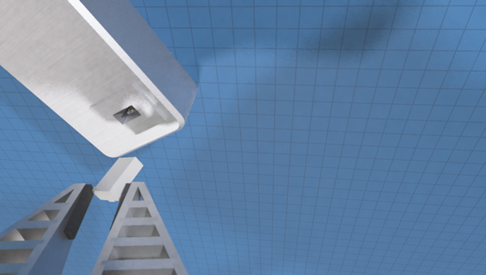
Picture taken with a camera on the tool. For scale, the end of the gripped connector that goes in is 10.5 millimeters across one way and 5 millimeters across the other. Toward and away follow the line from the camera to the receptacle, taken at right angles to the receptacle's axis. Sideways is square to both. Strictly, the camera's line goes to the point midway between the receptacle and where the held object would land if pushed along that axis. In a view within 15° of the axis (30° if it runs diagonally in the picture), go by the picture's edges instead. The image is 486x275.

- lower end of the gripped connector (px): (131, 161)
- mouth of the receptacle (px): (126, 115)
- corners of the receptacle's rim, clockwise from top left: (112, 115), (131, 104), (141, 115), (122, 124)
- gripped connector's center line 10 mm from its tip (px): (116, 181)
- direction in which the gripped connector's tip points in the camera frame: [0.38, -0.71, 0.60]
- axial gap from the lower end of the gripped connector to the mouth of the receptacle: 13.1 mm
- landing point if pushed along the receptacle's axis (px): (142, 138)
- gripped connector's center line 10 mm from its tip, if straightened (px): (121, 180)
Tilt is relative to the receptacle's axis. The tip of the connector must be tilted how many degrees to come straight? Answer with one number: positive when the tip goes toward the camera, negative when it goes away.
-14°
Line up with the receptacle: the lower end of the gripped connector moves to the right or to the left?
left
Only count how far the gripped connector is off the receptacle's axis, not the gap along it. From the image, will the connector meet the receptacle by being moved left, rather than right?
Yes
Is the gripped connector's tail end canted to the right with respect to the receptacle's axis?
no
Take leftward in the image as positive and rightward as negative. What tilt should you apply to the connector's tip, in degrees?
9°
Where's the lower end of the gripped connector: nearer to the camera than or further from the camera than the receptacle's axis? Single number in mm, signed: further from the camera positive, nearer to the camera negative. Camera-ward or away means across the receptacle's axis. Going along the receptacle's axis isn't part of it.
8.4
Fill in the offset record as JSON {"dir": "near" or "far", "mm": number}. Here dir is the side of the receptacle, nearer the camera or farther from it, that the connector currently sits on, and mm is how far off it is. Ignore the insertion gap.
{"dir": "far", "mm": 8.4}
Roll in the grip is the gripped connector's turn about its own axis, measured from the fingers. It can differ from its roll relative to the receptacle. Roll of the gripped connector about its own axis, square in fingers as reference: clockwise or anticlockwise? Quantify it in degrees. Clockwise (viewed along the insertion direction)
29 deg anticlockwise
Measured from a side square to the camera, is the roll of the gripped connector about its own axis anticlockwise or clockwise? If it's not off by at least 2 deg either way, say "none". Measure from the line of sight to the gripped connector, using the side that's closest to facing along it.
clockwise
